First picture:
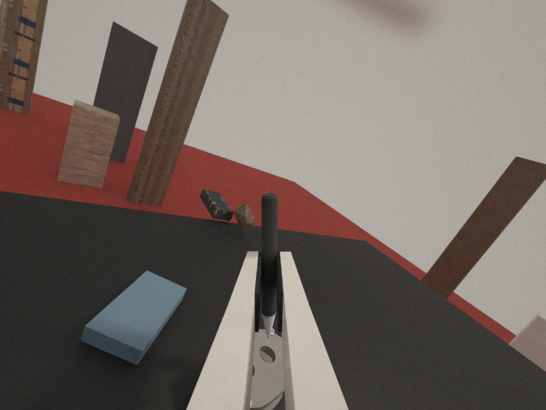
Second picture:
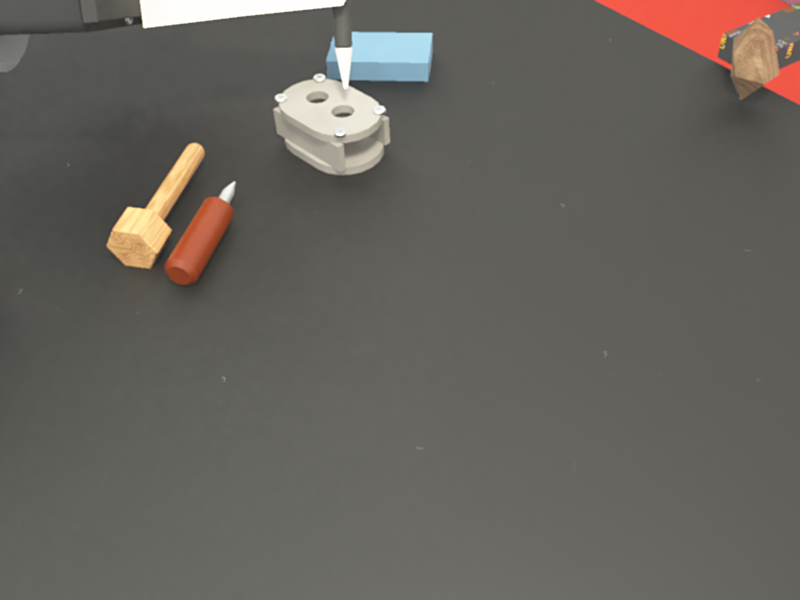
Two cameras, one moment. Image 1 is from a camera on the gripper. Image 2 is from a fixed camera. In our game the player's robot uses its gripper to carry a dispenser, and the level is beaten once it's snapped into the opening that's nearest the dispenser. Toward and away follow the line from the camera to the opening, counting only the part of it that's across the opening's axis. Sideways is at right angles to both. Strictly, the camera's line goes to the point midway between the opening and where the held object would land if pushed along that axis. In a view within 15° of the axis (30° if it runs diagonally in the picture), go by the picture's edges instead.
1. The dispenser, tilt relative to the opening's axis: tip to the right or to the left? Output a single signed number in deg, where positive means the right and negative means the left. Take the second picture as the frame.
-2
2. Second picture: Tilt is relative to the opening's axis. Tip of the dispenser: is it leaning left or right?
Left.
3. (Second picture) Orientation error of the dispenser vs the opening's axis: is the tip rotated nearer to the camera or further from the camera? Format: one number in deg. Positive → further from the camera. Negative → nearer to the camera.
-25
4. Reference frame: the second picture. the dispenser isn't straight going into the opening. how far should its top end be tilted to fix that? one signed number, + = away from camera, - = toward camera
-25°
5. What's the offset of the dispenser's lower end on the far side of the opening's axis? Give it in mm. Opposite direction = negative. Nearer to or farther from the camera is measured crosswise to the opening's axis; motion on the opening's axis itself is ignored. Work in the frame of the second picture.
3.5
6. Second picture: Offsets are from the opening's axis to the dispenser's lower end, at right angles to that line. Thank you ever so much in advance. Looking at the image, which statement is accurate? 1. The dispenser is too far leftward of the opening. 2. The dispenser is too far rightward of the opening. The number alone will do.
2
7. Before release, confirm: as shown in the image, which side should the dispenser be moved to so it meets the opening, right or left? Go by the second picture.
Left
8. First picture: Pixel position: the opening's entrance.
[267, 354]
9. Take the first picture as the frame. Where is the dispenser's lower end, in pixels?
[268, 337]
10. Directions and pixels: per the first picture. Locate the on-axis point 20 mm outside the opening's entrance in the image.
[283, 327]
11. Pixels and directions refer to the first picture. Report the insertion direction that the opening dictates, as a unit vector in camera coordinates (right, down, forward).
[-0.43, 0.86, 0.26]
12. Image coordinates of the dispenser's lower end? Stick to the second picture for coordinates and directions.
[345, 88]
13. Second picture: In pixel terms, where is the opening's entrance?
[342, 111]
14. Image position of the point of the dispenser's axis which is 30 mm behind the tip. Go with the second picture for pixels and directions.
[341, 14]
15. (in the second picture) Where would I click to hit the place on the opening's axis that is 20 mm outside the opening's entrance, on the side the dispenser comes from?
[338, 69]
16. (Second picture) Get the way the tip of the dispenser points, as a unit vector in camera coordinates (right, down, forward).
[0.03, 0.94, 0.34]
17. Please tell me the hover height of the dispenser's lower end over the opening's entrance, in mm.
9.0 mm
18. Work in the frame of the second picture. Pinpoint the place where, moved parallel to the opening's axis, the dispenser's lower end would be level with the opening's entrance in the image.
[347, 106]
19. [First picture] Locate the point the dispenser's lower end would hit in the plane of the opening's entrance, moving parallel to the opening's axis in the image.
[261, 349]
